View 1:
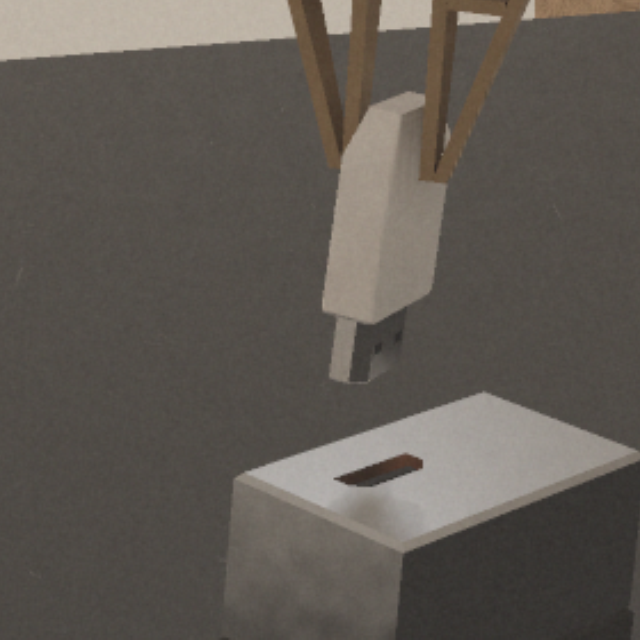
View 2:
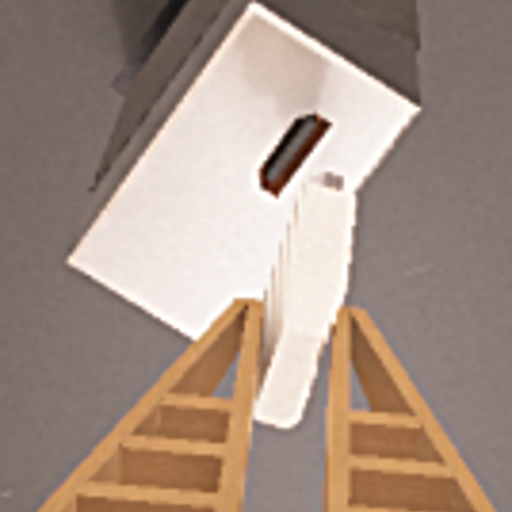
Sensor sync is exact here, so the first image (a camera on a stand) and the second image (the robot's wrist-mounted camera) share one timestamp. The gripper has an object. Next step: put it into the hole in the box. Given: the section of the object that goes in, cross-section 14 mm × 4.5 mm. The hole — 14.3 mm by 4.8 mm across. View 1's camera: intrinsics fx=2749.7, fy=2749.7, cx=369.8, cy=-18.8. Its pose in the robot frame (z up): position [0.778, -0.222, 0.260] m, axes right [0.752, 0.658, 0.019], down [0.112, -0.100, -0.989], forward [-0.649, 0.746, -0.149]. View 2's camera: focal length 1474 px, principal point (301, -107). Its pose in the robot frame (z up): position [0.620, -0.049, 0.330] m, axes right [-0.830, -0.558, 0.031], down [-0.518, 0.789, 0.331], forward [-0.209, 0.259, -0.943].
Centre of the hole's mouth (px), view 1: (383, 471)
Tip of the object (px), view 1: (367, 370)
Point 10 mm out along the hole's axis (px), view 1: (390, 397)
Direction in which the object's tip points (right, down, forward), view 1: [-0.13, 0.97, 0.18]
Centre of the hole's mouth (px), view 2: (290, 153)
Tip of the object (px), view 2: (312, 214)
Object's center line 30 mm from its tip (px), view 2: (291, 350)
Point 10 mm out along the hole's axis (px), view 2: (287, 186)
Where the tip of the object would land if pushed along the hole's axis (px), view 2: (315, 172)
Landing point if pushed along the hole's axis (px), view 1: (359, 459)

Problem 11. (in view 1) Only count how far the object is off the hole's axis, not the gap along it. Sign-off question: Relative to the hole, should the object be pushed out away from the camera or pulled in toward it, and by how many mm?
In toward the camera, 3.3 mm

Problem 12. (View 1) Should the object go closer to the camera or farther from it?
Closer

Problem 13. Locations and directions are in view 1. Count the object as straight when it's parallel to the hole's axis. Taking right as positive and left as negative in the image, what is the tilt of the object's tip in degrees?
-3°

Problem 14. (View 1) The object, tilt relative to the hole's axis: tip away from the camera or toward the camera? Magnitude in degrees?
Toward, 1°

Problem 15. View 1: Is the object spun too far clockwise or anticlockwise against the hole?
anticlockwise

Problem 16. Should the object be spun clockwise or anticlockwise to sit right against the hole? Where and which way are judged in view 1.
clockwise

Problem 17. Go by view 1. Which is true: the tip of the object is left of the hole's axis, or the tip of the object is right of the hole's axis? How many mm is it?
Left, 3.3 mm

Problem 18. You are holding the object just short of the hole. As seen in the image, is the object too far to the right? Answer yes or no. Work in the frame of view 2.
Yes

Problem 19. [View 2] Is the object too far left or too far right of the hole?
right
